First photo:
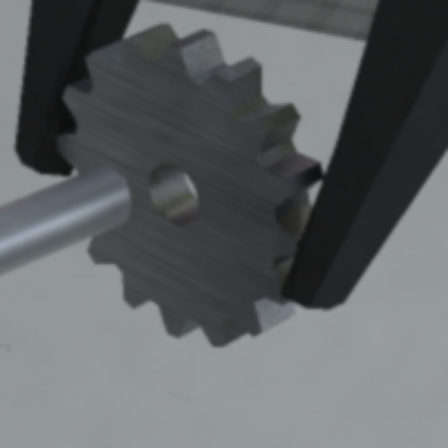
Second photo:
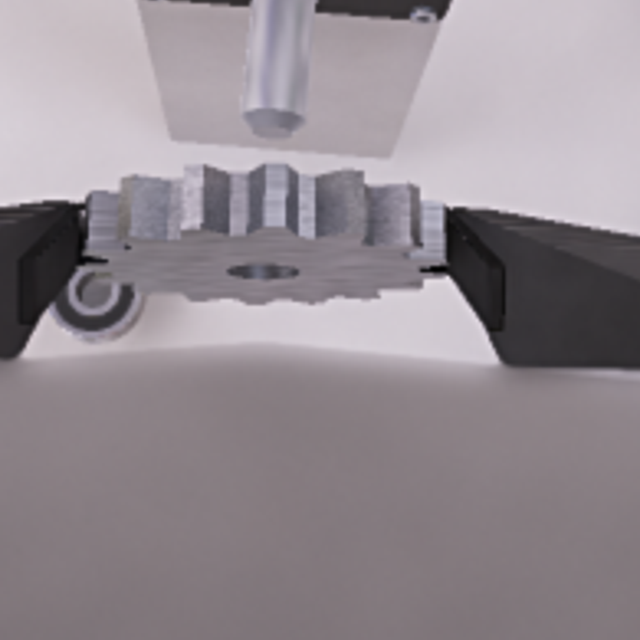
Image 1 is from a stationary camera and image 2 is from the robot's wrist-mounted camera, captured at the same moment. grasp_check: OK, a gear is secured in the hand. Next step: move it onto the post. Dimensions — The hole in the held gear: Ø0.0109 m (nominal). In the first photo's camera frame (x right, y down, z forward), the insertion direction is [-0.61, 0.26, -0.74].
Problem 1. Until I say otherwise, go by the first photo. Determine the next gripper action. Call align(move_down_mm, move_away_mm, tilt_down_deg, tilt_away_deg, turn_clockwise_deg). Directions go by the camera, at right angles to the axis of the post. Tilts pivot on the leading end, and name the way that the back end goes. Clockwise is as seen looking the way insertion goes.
align(-3.8, -2.8, 2, -3, 0)
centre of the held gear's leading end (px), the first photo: (173, 194)
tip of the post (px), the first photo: (119, 191)
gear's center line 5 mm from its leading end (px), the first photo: (194, 183)
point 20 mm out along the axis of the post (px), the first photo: (213, 153)
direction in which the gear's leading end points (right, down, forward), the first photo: [-0.56, 0.29, -0.78]
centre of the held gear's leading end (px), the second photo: (264, 217)
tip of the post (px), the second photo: (272, 133)
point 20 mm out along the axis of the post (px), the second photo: (260, 267)
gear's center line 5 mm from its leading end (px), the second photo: (263, 250)
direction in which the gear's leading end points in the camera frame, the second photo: [0.01, -0.92, 0.39]
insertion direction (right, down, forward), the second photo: [0.08, -0.92, 0.39]
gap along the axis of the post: 11.5 mm
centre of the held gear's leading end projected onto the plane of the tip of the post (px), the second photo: (271, 143)
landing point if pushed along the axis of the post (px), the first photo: (118, 217)
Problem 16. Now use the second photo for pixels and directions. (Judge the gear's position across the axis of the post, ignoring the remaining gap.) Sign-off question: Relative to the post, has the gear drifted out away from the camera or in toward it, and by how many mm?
Out away from the camera, 4.7 mm
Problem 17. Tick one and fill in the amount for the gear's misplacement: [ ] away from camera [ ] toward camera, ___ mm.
Away from camera, 4.7 mm
